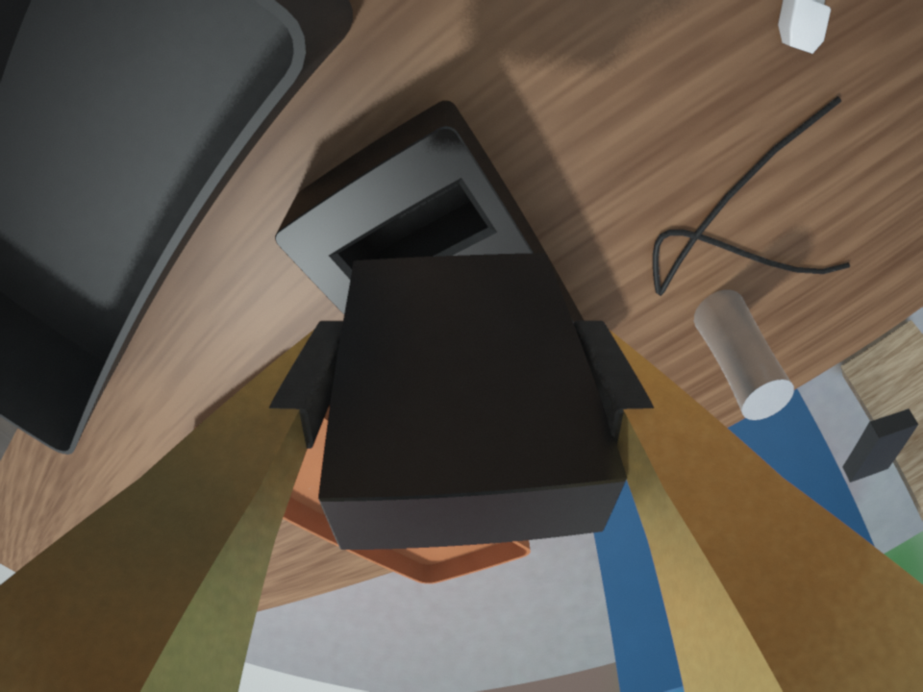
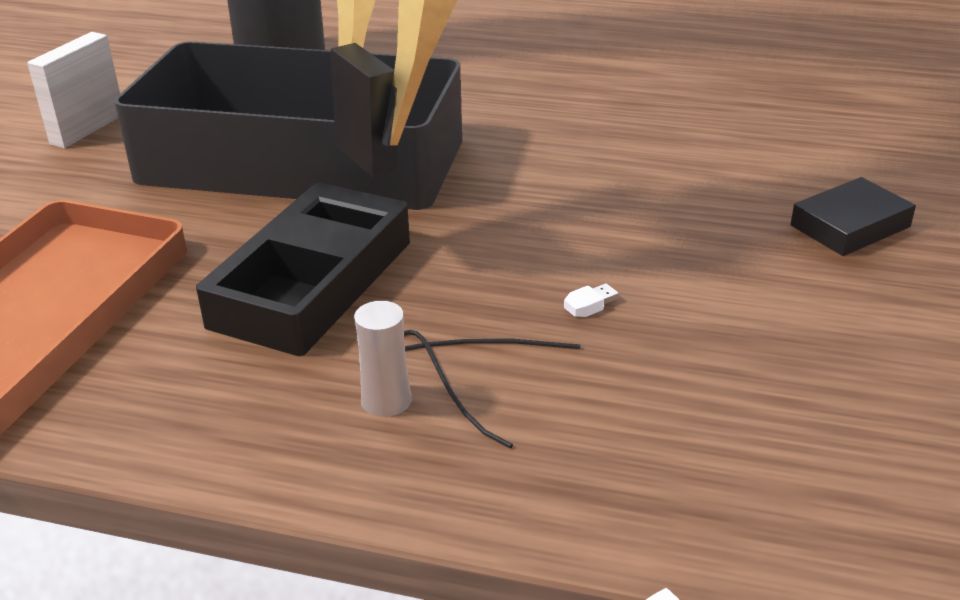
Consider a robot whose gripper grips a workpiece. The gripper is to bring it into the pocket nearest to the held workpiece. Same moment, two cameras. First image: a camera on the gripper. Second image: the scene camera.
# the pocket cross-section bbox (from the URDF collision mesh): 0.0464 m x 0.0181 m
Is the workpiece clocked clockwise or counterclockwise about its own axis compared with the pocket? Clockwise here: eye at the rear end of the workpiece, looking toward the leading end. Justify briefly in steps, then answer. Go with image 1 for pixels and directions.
Across its leading end, its midline runs from (358, 288) to (542, 280)
Matched to the pocket, that would run from (376, 325) to (533, 240)
So it's rolled about 31° clockwise
Answer: Clockwise
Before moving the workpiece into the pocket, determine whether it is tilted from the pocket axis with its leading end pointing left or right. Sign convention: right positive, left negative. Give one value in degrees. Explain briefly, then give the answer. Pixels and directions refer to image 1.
Leading end at (450, 284)
50 mm back along its center line: (468, 453)
If it were straight, that would be at (455, 458)
The difference has a component of 11.9 px right
At about 5.91 px/mm, that's 11.9 / 5.91 = 2.0 mm
Its rear end leans asin(2.0 / 50) = 2° that way, so its leading end points left
Answer: -2
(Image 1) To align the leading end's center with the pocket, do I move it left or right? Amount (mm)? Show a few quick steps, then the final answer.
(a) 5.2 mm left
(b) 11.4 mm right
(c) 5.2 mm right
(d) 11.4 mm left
Leading end at (450, 284), pocket at (410, 243)
Gap along the axis ≈ 39.2 mm
Pushed straight in, it lands at (449, 208)
Its miss has a component of 36.9 px right
Scale that way ≈ 3.24 px/mm
Offset = 36.9 / 3.24 = 11.4 mm
Answer: d
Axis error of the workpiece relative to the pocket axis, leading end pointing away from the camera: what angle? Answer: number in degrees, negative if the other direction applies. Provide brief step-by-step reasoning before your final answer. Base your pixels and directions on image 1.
If it were straight, the workpiece would be seen about 36° from end-on
It's seen about 34° from end-on
Its rear end leans 36 - 34 = 2° toward the camera, so its leading end points away from the camera
Answer: 2
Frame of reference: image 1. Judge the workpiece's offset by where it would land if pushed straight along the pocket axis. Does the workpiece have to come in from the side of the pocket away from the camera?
No
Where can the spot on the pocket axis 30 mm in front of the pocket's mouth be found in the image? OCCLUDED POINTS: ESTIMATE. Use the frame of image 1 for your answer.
(405, 301)
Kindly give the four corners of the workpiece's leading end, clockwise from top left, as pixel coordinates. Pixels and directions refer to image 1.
(353, 260), (545, 251), (539, 307), (362, 315)
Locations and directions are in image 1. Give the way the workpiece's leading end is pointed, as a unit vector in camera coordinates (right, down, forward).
[-0.07, -0.66, 0.75]
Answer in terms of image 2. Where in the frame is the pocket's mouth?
(344, 212)
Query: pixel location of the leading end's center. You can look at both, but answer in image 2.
(366, 158)
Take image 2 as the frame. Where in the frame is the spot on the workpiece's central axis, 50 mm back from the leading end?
(363, 81)
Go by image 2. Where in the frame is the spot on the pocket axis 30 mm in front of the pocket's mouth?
(339, 169)
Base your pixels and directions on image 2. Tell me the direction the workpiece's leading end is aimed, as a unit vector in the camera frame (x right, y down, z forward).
[-0.03, 0.80, 0.59]
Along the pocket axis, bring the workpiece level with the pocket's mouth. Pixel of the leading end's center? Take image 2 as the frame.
(370, 215)
